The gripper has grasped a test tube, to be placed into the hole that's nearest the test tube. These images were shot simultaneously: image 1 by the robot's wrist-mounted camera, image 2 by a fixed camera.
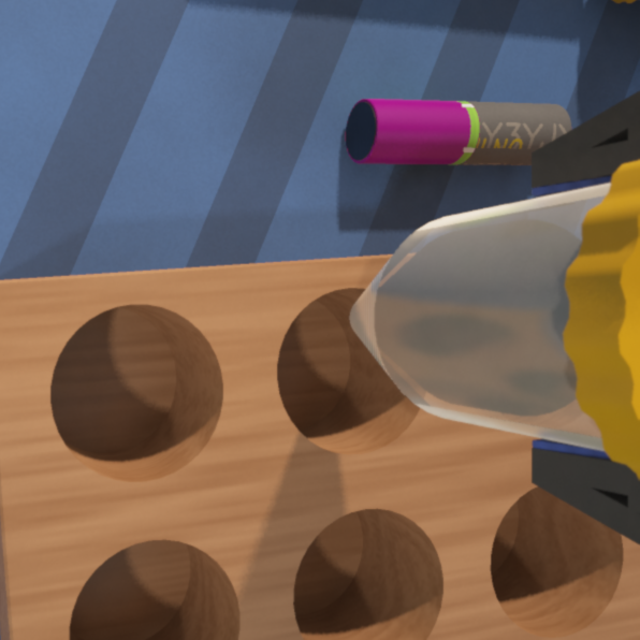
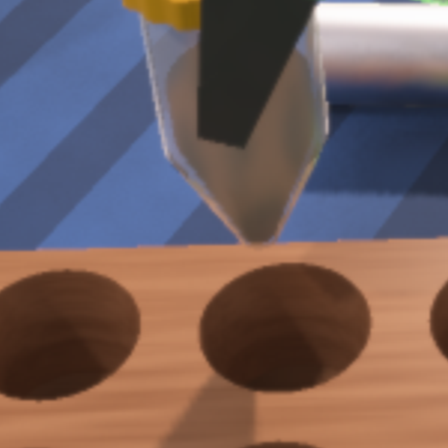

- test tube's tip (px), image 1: [368, 317]
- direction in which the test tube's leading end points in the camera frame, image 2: [0.00, 0.73, 0.68]
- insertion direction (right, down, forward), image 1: [-0.22, 0.00, 0.98]
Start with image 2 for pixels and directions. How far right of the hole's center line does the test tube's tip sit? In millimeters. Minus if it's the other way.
-2.1
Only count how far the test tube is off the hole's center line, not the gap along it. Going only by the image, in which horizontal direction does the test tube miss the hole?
Leftward
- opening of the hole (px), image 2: [285, 325]
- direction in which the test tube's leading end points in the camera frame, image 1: [-0.22, 0.00, 0.98]
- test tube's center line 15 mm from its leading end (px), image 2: [250, 167]
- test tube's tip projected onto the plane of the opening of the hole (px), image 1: [331, 317]
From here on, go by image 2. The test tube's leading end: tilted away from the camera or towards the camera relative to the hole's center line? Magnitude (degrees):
0.0°
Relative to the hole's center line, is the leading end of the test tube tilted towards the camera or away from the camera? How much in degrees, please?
0.0°
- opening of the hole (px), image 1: [354, 371]
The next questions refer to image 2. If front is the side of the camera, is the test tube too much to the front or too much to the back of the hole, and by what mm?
Too much to the back, 9.6 mm.
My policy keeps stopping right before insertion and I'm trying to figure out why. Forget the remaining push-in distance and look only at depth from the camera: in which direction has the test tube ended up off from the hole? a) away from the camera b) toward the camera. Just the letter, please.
a
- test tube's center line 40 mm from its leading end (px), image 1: [582, 317]
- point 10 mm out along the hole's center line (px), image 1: [388, 375]
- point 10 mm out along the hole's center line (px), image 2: [279, 283]
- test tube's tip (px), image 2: [259, 234]
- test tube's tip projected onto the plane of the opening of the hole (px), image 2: [266, 284]
